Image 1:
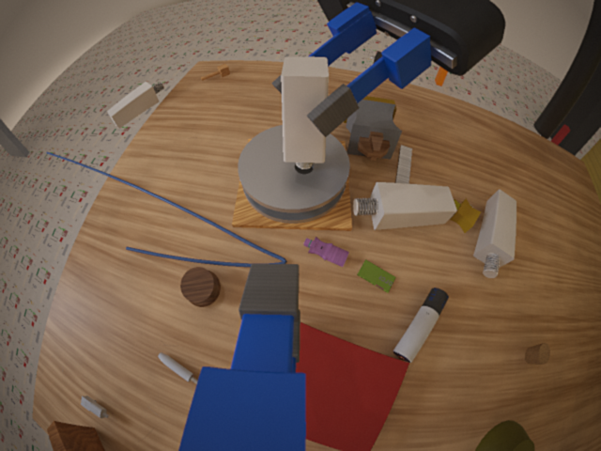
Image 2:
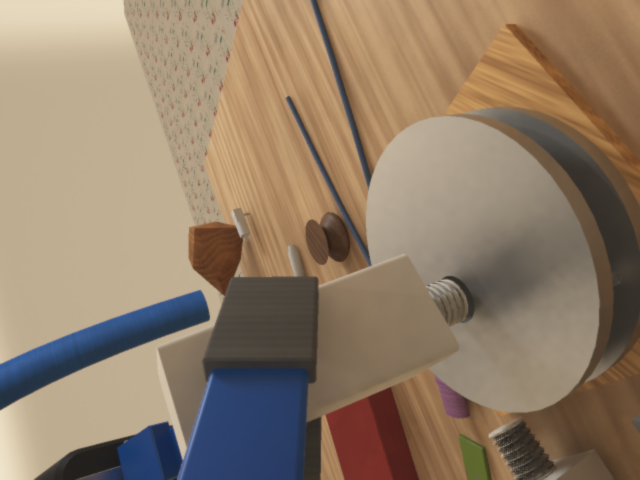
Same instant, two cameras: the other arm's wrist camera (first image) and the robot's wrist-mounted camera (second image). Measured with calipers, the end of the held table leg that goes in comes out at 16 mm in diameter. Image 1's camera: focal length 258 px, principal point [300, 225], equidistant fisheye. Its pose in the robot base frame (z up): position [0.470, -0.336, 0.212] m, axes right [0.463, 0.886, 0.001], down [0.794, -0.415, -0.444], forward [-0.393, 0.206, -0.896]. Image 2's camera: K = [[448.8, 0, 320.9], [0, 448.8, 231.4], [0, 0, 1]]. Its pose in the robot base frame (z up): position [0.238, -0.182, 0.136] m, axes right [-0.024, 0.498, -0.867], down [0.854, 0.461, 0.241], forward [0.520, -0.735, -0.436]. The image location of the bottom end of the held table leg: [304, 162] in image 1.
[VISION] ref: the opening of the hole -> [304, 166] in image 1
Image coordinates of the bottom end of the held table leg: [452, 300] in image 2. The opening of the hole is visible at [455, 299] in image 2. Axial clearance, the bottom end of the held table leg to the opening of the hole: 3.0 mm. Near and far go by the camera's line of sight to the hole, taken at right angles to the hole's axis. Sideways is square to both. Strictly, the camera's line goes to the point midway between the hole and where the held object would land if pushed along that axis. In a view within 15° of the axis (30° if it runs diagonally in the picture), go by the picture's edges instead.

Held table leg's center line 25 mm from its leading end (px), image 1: [304, 143]
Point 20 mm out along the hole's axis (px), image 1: [304, 151]
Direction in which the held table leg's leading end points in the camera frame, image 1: [0.01, 0.46, 0.89]
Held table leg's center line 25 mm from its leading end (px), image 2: [395, 323]
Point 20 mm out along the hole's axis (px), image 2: [411, 317]
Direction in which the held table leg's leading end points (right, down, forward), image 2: [0.87, -0.23, 0.44]
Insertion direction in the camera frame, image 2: [0.87, -0.24, 0.44]
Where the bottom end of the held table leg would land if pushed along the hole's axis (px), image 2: [458, 297]
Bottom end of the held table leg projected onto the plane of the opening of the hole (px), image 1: [304, 165]
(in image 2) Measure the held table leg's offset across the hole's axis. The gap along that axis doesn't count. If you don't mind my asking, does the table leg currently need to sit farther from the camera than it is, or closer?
farther
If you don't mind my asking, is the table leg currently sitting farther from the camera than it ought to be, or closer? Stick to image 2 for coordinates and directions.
closer
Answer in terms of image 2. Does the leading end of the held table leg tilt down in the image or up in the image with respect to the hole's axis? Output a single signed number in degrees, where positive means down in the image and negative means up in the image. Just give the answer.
+1
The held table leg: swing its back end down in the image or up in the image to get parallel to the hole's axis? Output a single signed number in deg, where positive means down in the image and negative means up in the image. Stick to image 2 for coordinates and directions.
+1
